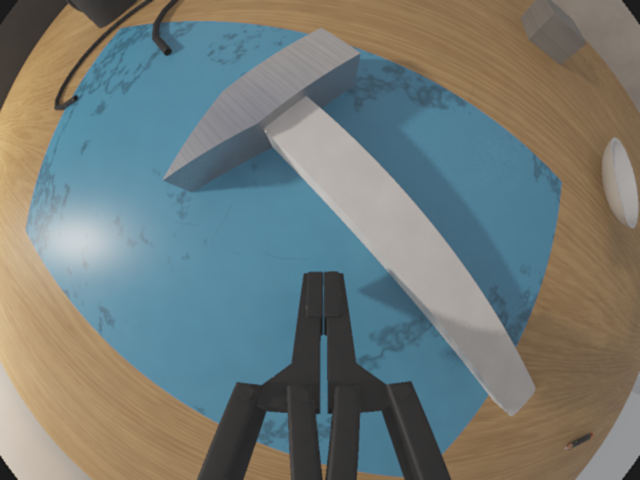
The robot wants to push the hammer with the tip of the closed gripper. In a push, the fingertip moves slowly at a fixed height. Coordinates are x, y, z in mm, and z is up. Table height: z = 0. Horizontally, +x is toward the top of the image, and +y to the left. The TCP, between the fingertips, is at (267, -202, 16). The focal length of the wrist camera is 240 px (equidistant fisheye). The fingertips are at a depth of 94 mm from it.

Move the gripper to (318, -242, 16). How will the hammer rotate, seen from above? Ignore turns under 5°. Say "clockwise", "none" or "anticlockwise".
anticlockwise

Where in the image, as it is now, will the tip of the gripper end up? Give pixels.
(415, 161)

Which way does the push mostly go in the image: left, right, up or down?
up

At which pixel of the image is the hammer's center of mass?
(294, 116)
